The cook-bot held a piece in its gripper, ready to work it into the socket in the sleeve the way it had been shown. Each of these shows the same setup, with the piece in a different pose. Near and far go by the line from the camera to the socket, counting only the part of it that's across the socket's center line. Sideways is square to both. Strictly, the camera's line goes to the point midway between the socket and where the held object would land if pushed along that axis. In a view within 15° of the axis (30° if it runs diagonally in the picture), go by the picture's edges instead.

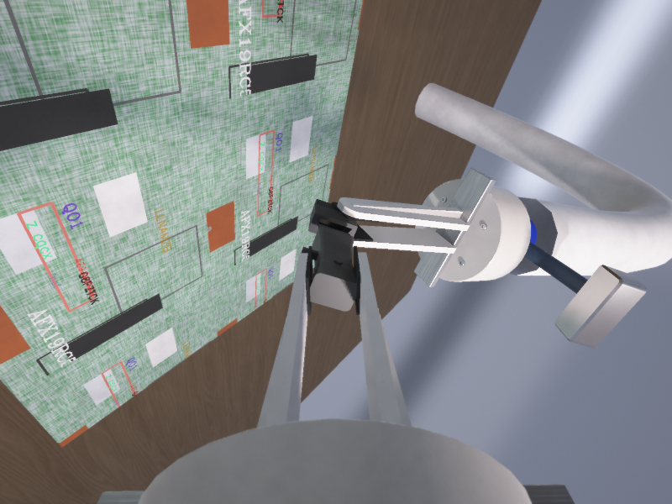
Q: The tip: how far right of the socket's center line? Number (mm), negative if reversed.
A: -0.1

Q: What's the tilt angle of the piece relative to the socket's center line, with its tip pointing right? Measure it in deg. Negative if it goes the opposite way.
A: 0

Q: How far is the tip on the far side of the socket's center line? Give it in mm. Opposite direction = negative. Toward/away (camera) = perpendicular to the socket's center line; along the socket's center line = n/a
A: 0.2

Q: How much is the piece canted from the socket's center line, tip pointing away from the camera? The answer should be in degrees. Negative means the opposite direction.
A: -1

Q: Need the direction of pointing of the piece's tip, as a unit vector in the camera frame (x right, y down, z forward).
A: [-0.01, -0.48, 0.88]

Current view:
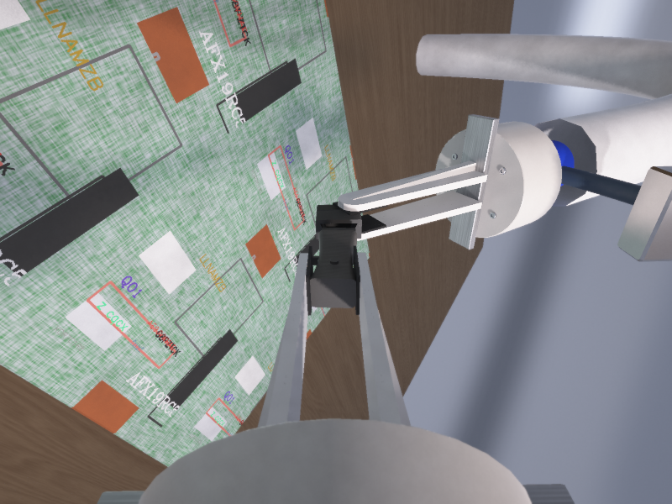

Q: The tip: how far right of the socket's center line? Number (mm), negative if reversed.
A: 0.0

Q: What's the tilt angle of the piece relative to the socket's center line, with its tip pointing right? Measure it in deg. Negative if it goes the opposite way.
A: 4

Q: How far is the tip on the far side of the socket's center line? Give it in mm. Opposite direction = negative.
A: -0.1

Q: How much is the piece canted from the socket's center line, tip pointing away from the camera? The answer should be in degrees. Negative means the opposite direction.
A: 0

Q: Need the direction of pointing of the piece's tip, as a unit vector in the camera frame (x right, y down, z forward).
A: [0.05, -0.50, 0.87]

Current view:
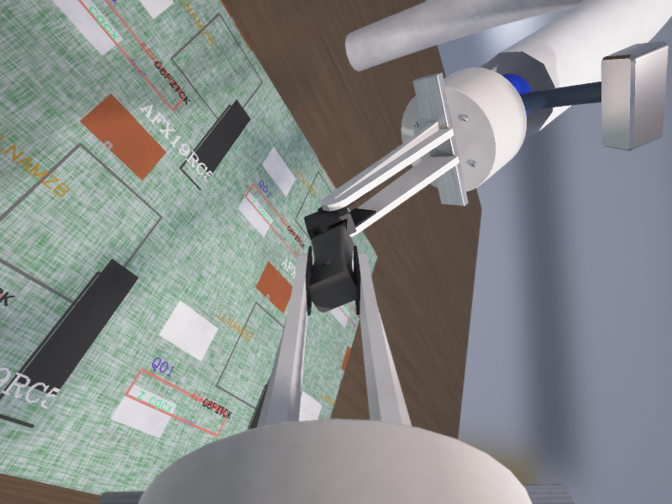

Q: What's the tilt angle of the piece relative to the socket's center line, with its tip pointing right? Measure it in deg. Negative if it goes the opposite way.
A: 10

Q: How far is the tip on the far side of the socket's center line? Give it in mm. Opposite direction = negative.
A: 0.5

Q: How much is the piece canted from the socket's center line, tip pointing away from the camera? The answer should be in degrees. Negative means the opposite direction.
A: 0

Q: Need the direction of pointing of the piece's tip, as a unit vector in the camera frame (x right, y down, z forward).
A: [-0.01, -0.48, 0.88]

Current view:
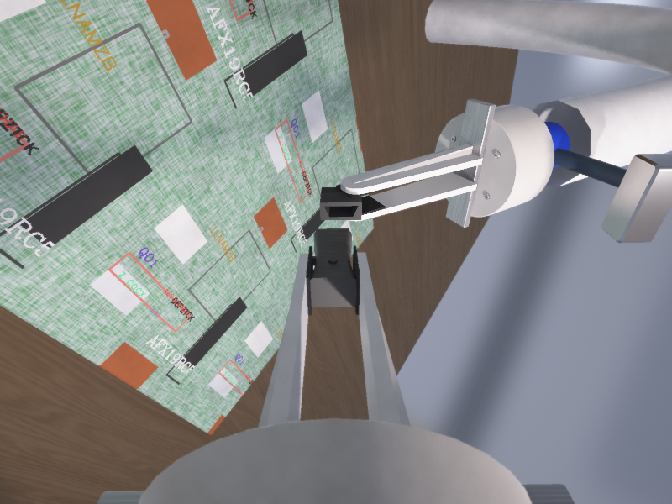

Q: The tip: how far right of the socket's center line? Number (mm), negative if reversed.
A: -4.9

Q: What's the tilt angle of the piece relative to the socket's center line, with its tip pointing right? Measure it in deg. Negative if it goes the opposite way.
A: -1

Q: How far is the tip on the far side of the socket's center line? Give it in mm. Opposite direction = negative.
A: -0.8

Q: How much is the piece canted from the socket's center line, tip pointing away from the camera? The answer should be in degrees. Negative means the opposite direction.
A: 6

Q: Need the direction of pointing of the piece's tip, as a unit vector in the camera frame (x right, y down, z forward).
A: [-0.01, -0.48, 0.88]

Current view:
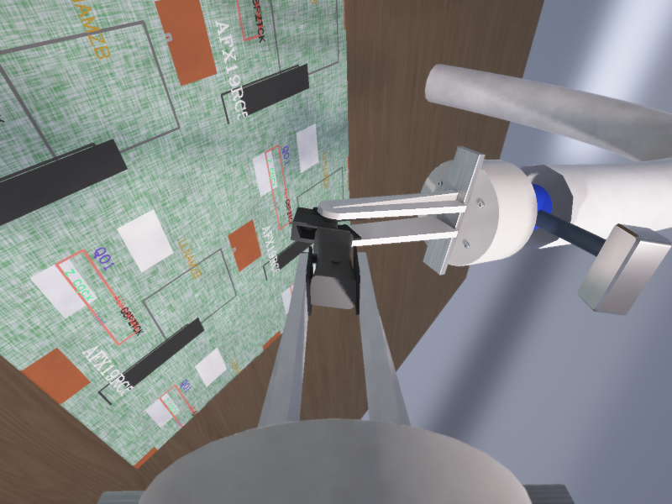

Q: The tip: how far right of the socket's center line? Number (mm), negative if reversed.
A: 11.2

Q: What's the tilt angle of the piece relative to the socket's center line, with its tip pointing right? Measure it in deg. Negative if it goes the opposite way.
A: -3

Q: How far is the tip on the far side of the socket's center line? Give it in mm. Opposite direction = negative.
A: -5.5

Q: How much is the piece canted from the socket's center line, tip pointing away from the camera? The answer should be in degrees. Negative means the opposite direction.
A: 0

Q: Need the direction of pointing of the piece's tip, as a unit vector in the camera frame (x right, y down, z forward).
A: [-0.01, -0.48, 0.88]

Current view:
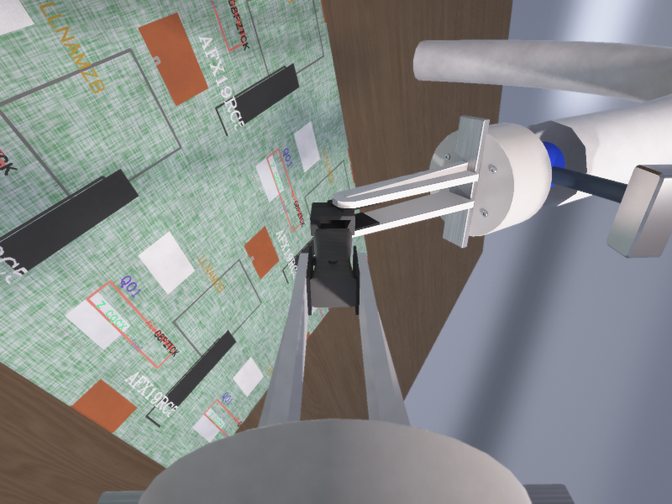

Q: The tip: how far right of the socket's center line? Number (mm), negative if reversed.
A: 0.0

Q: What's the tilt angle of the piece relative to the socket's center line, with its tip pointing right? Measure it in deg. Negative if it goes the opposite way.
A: 0

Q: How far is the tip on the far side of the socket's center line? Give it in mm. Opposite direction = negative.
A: 0.0

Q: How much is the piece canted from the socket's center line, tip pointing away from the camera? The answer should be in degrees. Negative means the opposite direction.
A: 0

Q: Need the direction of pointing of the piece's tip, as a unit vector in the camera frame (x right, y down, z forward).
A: [-0.01, -0.48, 0.88]

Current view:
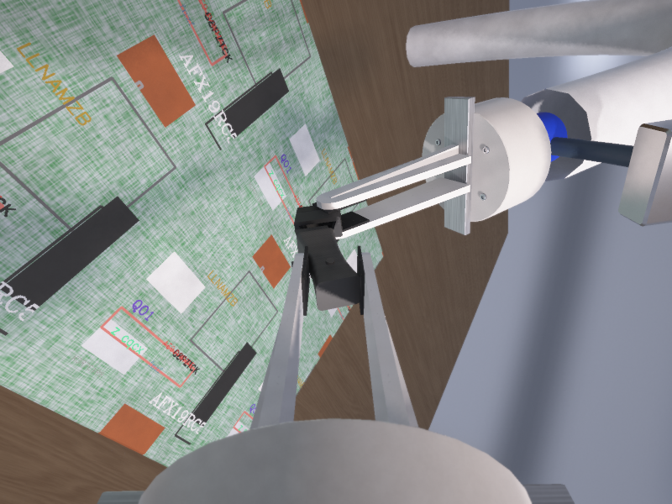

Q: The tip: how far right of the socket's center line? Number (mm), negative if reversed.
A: -4.2

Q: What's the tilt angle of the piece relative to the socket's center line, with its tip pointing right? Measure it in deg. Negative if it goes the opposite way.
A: -15

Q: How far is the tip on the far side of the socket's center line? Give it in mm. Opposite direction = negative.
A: 0.7

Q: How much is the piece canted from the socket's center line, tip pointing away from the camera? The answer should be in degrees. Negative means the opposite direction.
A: -1

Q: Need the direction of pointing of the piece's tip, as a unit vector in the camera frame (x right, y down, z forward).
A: [-0.27, -0.50, 0.83]

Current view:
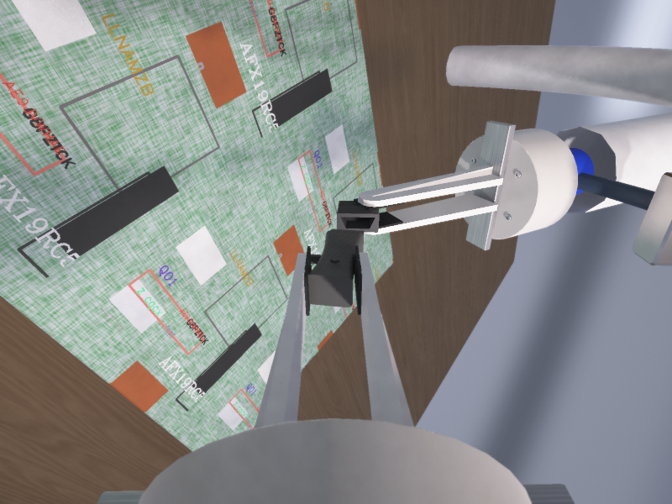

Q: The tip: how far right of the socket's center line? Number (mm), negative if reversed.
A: -5.6

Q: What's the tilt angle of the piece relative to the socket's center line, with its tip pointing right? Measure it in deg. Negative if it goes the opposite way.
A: 5

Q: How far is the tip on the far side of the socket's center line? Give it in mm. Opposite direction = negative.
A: -2.8

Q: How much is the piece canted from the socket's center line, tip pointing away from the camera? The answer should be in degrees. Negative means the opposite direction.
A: 0

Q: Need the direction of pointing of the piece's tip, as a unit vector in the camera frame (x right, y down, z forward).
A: [0.16, -0.46, 0.87]
